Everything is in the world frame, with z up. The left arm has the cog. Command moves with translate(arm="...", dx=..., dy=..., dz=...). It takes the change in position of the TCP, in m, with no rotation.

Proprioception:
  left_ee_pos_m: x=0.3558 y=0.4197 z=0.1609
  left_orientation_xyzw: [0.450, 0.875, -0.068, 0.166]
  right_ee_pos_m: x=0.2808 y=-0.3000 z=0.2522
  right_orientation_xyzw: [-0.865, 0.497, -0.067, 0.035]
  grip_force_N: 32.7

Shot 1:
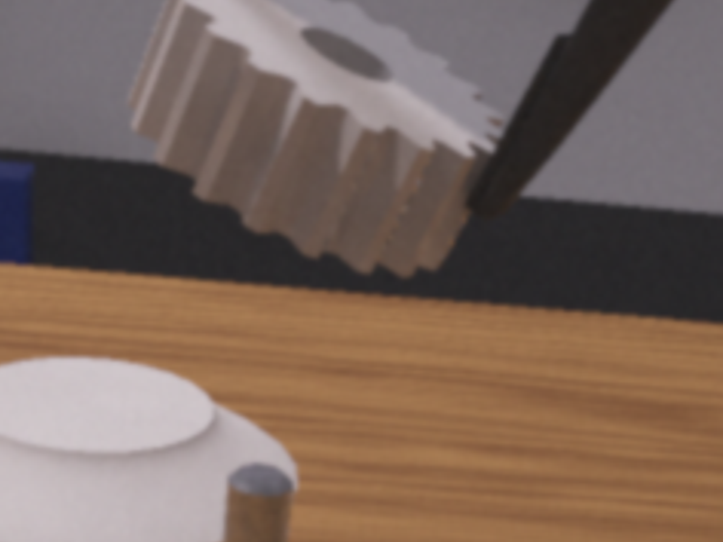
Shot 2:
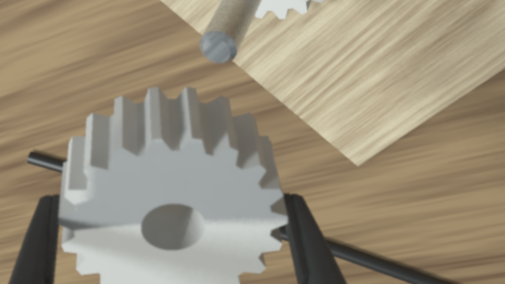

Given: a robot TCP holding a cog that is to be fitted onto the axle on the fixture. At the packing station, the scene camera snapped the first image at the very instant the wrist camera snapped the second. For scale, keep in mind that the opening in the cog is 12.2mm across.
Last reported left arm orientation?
[0.450, 0.875, -0.068, 0.166]
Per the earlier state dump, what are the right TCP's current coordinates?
x=0.2808 y=-0.3000 z=0.2522
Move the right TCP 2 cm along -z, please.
translate(arm="right", dx=0.0000, dy=0.0000, dz=-0.0200)
